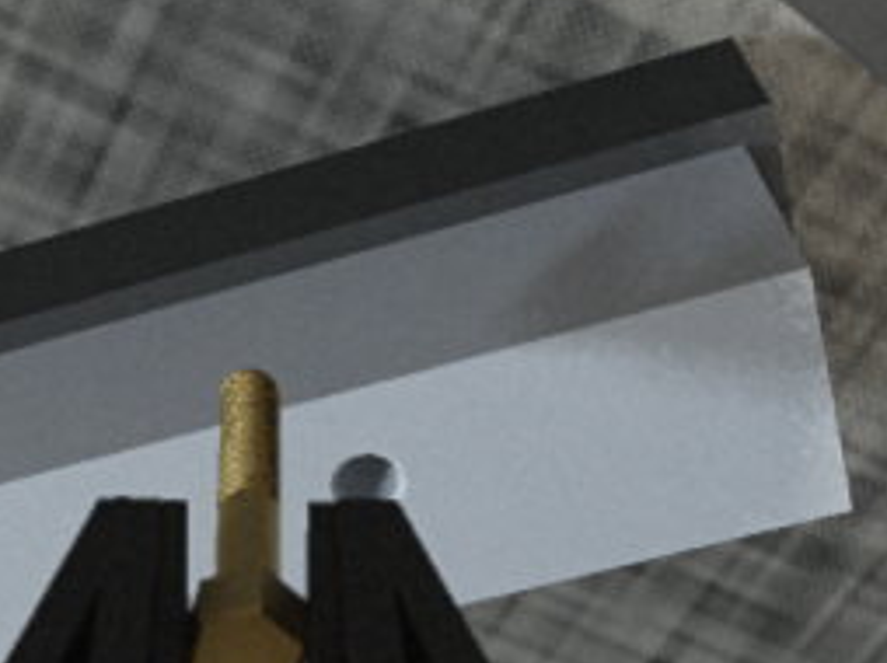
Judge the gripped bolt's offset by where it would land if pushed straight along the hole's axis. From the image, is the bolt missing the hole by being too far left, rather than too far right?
Yes

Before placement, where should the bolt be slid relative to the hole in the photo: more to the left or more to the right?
It should be slid more to the right.

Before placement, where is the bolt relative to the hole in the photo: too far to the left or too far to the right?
It's too far to the left.

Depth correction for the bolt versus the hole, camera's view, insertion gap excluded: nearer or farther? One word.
farther

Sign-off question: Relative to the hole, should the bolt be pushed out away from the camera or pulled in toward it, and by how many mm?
Out away from the camera, 15 mm

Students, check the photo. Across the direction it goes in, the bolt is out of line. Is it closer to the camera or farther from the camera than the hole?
Closer
